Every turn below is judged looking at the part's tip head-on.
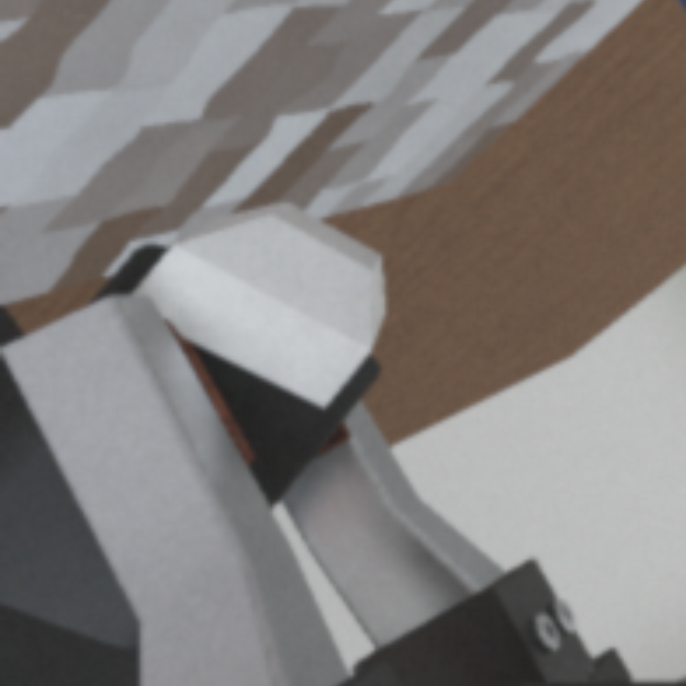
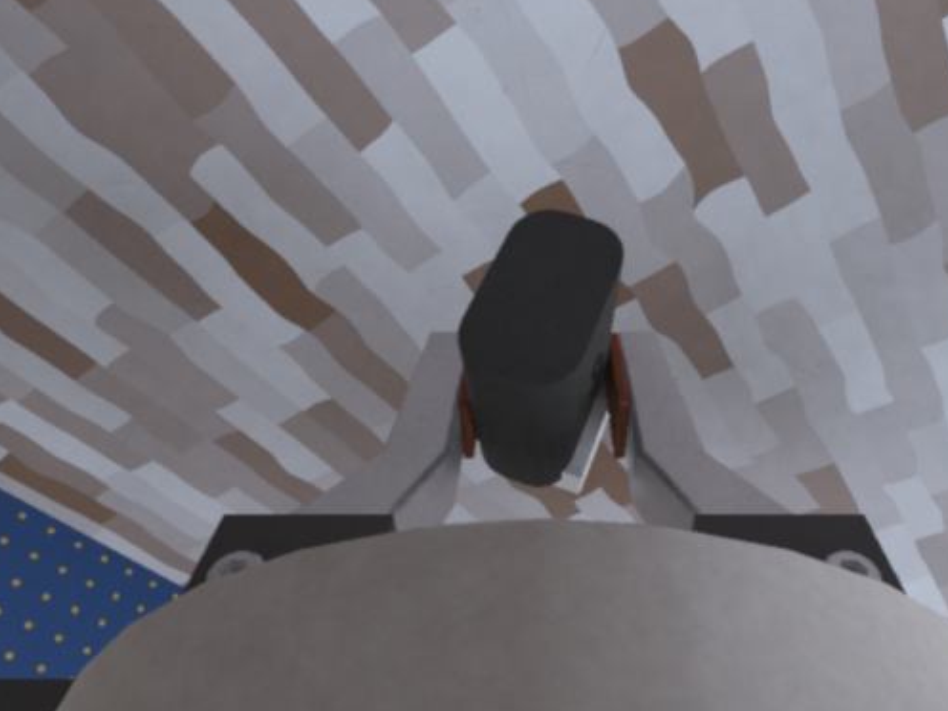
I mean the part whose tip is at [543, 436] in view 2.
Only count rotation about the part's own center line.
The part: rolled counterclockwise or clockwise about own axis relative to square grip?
Counterclockwise
